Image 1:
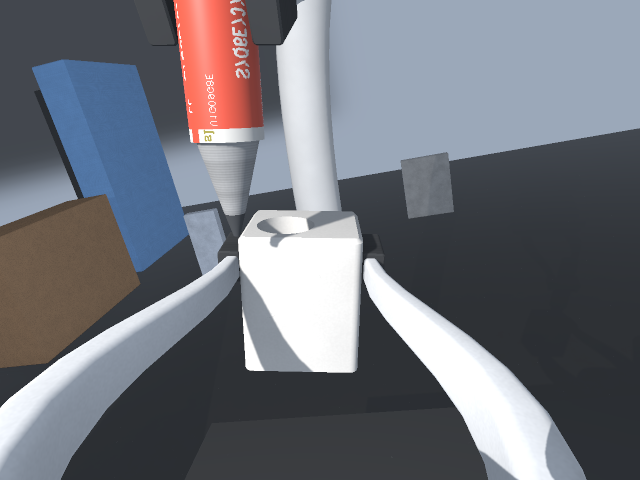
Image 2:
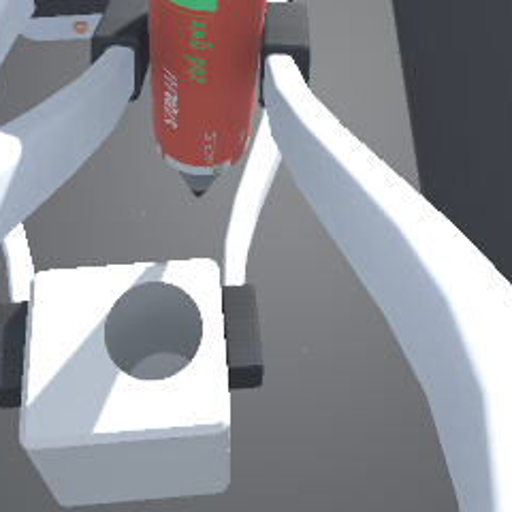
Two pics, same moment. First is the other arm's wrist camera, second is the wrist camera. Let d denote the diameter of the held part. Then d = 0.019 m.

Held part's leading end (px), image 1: (237, 235)
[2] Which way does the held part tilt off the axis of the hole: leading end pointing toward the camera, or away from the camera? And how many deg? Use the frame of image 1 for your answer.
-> 2.3° toward
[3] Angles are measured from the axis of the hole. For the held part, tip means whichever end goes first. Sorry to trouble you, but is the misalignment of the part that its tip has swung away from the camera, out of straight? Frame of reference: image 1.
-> No
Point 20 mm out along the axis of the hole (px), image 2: (147, 288)
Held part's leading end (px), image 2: (198, 193)
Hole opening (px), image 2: (153, 329)
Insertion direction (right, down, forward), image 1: [-0.01, 0.94, 0.33]
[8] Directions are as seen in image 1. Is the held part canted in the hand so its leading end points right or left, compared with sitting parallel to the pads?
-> Right
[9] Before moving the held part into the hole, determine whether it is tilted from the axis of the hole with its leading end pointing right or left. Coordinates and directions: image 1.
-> Right
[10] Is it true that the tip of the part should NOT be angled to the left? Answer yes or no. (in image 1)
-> no
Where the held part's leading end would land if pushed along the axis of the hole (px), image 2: (199, 204)
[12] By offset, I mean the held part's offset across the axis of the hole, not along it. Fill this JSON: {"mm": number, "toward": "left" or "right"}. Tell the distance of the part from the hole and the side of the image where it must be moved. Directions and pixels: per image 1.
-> {"mm": 15.1, "toward": "right"}
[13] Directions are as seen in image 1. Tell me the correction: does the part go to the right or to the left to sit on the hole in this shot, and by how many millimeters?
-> To the right, 15.1 millimeters
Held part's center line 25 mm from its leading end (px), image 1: (228, 144)
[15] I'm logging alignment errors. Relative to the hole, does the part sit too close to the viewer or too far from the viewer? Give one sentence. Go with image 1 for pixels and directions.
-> It sits too close to the viewer.
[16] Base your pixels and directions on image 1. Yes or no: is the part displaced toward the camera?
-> Yes
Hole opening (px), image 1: (285, 224)
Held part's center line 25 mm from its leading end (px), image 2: (201, 134)
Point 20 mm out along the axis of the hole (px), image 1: (284, 167)
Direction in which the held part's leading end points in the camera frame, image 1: [0.03, 0.96, 0.29]
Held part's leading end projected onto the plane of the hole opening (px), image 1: (238, 252)
